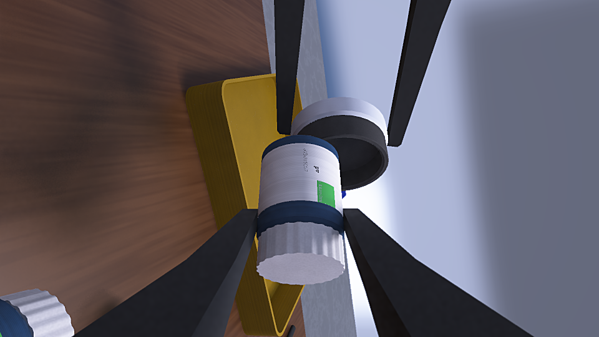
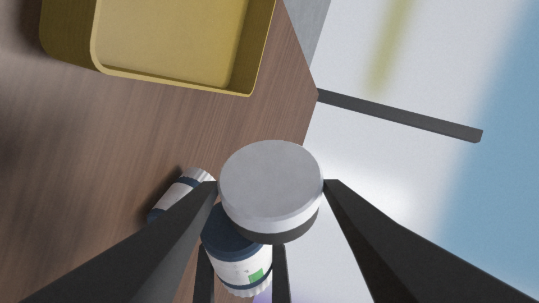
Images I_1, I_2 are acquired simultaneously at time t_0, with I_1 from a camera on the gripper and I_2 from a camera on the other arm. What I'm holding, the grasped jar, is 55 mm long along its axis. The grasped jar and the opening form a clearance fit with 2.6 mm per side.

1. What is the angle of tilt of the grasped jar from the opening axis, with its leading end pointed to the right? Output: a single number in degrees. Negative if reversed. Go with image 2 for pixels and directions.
0

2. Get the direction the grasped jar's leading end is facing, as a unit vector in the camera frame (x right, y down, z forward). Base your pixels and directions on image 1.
[0.00, -0.81, 0.58]

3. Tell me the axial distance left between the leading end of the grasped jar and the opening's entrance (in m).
0.0024 m

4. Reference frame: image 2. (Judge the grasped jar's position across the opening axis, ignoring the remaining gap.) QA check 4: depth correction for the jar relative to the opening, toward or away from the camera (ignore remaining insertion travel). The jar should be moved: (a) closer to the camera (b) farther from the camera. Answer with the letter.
b

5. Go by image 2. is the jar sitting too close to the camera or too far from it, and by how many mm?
too close to the camera, 4.7 mm

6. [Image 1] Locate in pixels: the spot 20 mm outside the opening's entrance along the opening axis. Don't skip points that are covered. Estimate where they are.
x=343, y=200

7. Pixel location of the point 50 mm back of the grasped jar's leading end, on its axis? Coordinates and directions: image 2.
x=246, y=266

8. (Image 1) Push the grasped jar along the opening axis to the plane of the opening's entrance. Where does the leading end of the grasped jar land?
x=300, y=152

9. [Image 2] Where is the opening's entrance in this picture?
x=273, y=204

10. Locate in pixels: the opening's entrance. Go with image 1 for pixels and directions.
x=340, y=166

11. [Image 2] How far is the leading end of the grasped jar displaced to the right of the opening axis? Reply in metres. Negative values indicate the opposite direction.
-0.0223

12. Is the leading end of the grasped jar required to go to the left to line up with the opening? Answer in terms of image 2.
No

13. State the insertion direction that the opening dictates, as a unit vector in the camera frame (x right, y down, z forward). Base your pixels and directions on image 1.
[0.00, -0.81, 0.59]

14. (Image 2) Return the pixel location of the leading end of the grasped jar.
x=233, y=223

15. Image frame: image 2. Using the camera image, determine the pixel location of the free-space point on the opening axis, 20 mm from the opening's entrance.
x=275, y=224

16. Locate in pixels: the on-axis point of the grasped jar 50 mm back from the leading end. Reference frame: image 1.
x=300, y=258

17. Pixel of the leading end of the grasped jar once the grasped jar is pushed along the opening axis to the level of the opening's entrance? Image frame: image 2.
x=232, y=220

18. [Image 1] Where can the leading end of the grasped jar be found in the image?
x=300, y=156

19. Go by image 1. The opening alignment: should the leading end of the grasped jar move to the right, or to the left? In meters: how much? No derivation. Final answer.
Right, 0.0193 m
